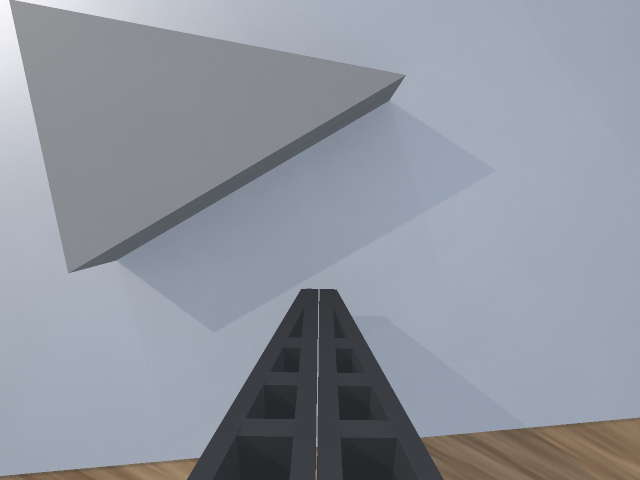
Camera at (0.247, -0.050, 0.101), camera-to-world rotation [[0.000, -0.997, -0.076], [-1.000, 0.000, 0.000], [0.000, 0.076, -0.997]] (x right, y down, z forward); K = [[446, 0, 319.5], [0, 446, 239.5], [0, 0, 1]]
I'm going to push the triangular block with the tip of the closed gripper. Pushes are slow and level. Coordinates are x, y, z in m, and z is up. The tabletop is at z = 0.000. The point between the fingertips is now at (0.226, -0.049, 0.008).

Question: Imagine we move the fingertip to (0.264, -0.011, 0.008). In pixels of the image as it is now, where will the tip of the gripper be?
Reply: (133, 121)

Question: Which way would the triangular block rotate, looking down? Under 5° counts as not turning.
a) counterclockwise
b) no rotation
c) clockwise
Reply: c

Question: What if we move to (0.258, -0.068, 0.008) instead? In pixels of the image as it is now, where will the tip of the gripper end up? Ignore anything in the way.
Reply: (407, 152)
